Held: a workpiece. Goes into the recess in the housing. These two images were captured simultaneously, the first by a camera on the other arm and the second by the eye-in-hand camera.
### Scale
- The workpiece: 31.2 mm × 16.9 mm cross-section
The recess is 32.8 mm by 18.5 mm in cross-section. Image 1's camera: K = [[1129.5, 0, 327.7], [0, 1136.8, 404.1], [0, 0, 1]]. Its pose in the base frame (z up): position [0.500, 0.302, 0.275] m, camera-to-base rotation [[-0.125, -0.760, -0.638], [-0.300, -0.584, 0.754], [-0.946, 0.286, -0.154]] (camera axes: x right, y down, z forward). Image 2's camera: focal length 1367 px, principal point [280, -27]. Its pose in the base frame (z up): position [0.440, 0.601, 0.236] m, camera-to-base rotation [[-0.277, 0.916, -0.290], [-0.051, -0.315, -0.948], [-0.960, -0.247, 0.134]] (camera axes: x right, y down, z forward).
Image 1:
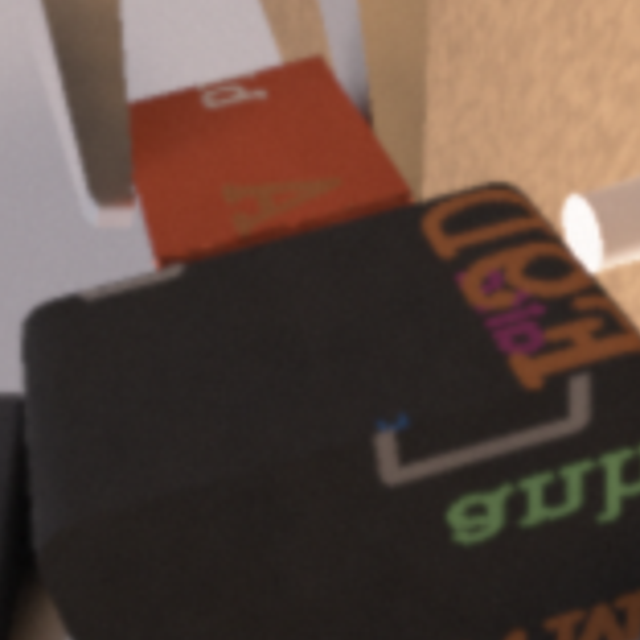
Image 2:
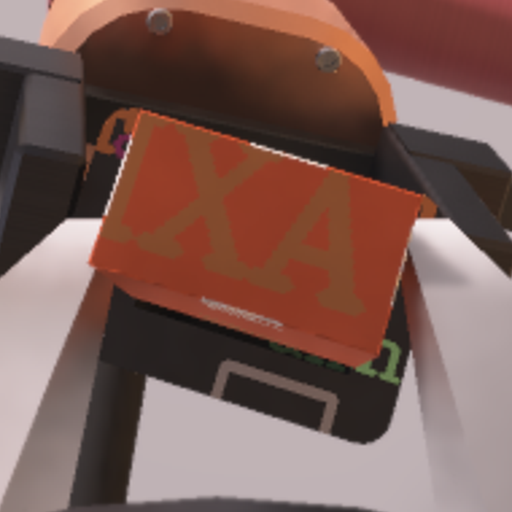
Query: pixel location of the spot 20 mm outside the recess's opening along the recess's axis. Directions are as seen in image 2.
[257, 265]
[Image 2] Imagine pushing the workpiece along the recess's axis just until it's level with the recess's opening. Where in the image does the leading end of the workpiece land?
[263, 281]
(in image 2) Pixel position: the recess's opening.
[259, 278]
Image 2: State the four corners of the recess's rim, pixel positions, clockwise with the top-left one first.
[173, 185], [384, 250], [349, 375], [133, 306]
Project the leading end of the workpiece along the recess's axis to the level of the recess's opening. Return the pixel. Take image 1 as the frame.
[333, 369]
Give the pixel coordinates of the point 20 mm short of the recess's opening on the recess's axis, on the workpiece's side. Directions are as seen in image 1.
[287, 278]
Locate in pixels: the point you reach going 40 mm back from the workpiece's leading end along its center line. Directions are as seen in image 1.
[235, 144]
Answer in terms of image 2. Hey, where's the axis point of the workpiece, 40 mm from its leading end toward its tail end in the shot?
[257, 234]
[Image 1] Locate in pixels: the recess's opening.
[328, 373]
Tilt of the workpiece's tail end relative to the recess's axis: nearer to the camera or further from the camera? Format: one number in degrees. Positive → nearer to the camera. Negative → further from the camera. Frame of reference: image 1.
0
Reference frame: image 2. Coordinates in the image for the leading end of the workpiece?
[261, 269]
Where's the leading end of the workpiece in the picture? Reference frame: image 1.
[296, 285]
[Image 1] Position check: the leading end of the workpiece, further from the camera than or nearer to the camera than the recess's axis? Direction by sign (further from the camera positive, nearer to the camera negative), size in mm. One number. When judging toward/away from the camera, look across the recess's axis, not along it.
0
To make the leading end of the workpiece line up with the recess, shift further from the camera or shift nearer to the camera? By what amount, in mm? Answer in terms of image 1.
0 mm
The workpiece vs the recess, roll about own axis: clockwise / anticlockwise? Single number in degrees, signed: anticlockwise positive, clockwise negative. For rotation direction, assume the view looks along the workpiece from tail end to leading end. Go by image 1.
0
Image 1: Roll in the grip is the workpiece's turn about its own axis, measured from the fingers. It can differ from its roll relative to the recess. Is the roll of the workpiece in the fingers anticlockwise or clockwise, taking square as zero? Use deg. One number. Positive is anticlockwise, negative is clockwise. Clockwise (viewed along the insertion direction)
-17
